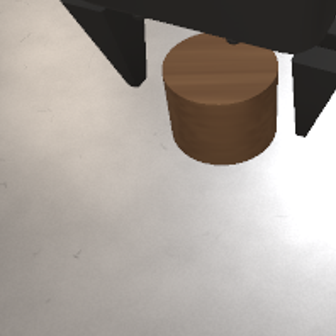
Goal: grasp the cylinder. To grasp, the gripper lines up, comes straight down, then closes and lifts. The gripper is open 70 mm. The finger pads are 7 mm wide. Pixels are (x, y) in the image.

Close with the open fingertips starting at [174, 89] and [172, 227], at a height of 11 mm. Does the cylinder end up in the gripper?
No
